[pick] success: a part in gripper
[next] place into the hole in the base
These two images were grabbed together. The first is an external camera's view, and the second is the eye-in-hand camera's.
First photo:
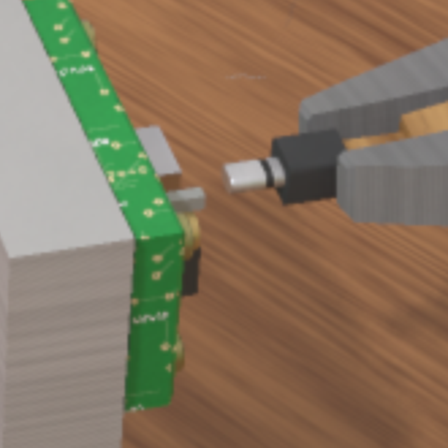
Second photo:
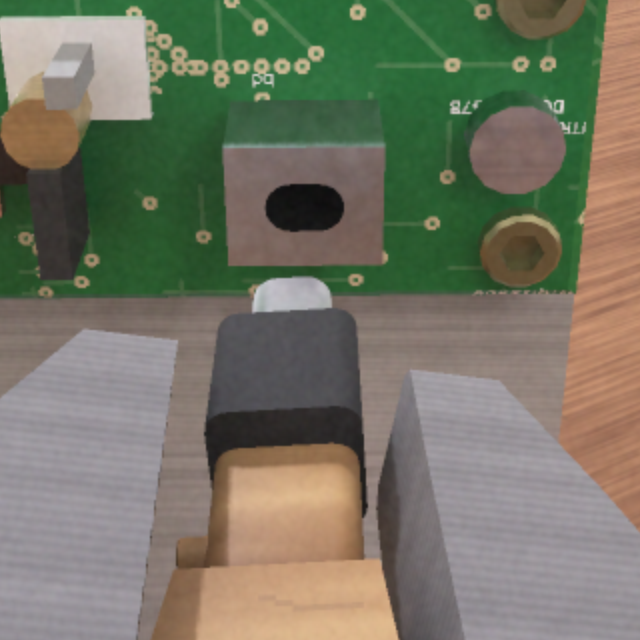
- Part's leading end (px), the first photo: [226, 179]
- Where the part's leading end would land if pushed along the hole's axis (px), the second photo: [294, 235]
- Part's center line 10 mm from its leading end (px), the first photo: [289, 170]
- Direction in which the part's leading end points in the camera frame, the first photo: [-0.98, 0.14, -0.17]
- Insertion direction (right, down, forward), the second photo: [-0.01, -0.47, 0.88]
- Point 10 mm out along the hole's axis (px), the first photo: [231, 163]

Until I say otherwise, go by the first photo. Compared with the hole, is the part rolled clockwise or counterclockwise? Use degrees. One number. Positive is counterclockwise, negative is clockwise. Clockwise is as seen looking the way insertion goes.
+3.2

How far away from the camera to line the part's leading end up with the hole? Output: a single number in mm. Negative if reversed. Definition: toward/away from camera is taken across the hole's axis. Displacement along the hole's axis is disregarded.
-0.8

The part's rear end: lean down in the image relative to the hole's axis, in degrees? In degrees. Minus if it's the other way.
+0.2
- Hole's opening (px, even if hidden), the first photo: [168, 173]
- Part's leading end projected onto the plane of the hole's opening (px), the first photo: [168, 188]
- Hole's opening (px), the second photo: [304, 208]
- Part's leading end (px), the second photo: [292, 297]
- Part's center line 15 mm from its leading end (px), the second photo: [288, 435]
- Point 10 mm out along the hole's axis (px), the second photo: [303, 275]

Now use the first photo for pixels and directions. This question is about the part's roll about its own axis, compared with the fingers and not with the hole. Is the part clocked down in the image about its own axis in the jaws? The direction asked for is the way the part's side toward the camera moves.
Yes
